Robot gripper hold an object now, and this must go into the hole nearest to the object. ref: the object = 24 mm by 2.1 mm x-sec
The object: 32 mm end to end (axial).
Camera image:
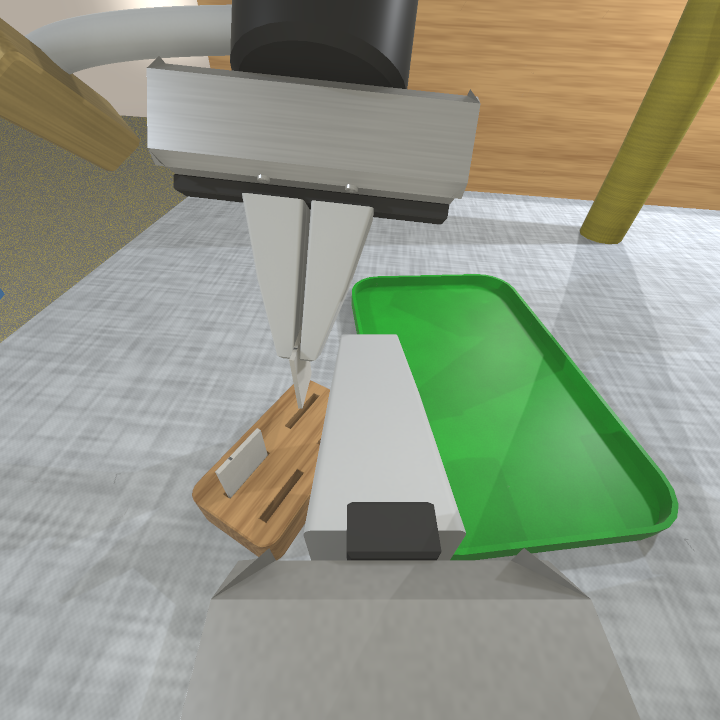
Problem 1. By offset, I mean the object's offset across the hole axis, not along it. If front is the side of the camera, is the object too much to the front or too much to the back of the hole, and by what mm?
Too much to the back, 2.7 mm.
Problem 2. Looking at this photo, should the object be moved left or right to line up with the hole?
It should be moved left.
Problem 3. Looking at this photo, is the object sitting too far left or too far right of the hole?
It's sitting too far right.
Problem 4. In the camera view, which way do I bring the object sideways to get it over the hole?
To the left
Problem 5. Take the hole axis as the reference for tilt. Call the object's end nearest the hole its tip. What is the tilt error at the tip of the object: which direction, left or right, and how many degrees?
Right, 2.2°
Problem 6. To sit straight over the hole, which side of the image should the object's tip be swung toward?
Left
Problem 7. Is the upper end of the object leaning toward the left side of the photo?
Yes
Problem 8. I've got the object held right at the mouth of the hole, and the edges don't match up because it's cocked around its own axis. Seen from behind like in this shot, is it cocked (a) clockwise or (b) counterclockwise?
b
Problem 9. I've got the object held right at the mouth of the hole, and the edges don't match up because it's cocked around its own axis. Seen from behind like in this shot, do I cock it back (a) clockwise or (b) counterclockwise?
a
